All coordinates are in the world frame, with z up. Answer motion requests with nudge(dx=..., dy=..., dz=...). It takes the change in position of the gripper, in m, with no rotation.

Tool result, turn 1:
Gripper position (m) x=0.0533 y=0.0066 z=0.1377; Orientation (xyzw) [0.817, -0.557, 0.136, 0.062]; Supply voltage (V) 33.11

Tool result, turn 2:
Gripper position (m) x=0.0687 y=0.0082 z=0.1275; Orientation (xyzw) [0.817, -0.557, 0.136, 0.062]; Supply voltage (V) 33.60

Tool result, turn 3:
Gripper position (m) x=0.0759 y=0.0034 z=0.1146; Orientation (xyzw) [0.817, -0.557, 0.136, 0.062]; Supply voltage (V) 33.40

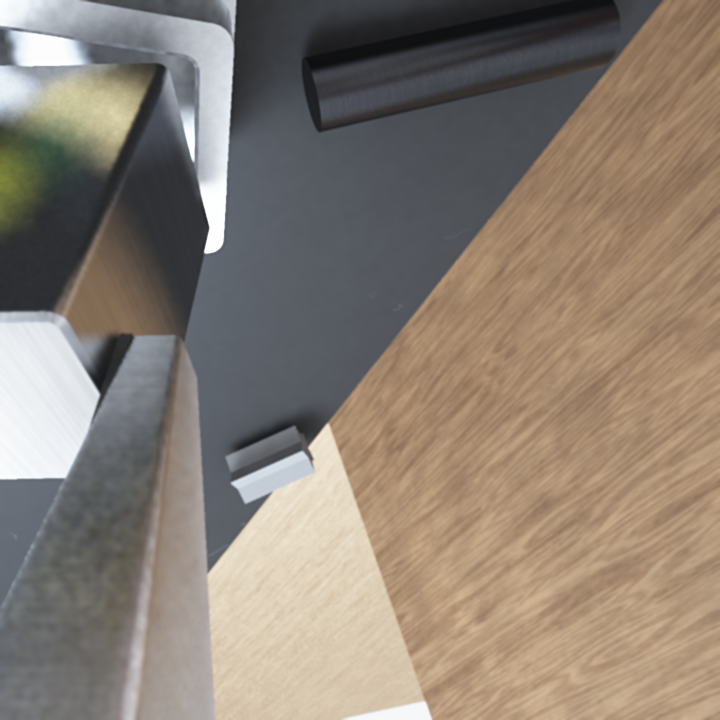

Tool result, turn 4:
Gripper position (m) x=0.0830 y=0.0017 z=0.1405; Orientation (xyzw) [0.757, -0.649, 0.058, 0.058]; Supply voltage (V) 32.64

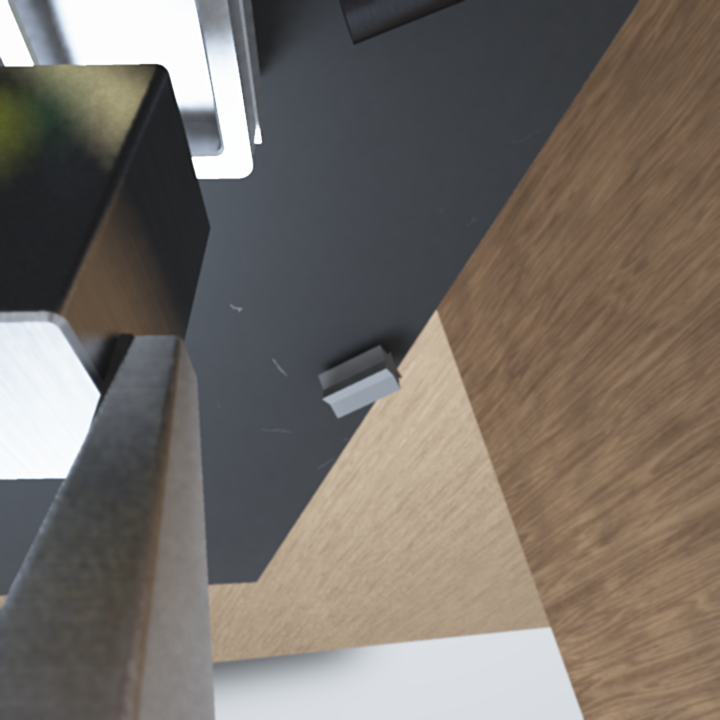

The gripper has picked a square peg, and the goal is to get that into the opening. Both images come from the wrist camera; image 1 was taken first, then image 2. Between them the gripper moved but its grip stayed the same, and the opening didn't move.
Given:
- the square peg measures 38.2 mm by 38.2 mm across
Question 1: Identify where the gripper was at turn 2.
x=0.0687 y=0.0082 z=0.1275
